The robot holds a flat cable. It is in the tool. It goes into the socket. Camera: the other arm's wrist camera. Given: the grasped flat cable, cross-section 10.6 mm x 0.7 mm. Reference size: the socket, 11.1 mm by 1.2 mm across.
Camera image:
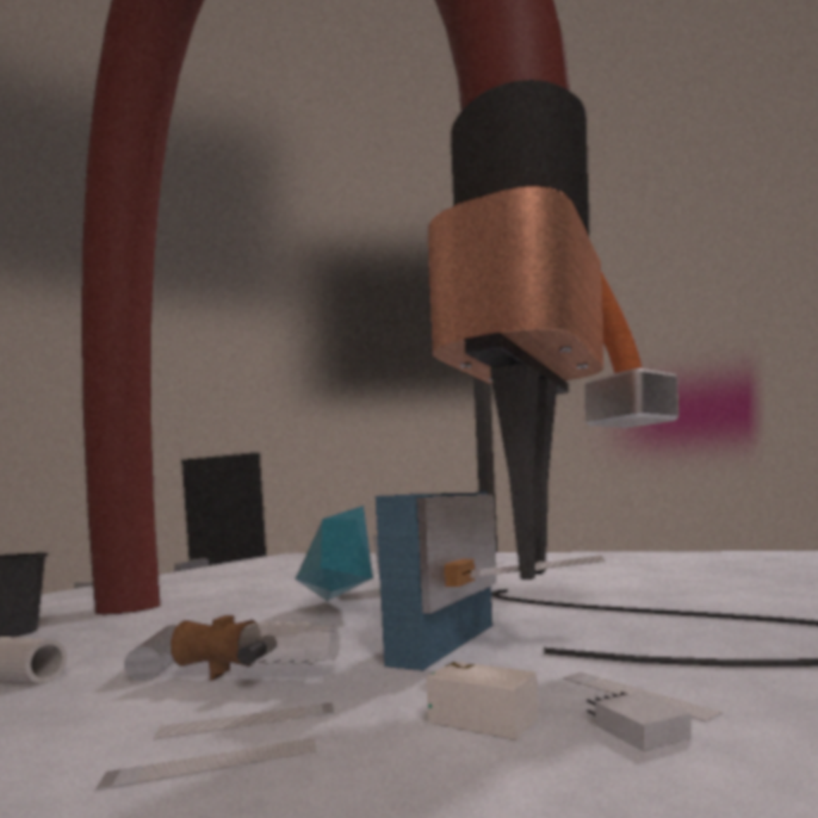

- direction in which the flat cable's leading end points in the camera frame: [-0.98, 0.13, 0.16]
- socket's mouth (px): x=467, y=572
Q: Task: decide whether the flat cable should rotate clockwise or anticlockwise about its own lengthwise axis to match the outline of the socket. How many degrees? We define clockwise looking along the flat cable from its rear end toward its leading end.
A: Can't tell exactly from this view: probably between 25.0° clockwise and 10.0° anticlockwise. I'd look again from closer, or from another side.
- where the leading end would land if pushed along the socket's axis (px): x=463, y=573
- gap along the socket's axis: 3.9 mm
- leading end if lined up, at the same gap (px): x=475, y=572
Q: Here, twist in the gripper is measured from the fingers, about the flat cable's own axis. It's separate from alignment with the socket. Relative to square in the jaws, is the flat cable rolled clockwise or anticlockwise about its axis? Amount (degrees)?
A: Can't tell exactly from this view: somewhere between 5.0° clockwise and 30.0° anticlockwise. A closer look or another angle would help.
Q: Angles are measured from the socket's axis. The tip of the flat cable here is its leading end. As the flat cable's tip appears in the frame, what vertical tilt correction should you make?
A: Tip tilted up
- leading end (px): x=471, y=573
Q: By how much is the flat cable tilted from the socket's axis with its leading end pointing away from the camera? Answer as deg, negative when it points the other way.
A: -16.0
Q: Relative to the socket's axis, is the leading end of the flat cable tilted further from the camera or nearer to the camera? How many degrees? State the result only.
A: nearer, 16.0°
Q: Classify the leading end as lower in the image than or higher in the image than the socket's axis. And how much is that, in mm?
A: lower, 0.5 mm
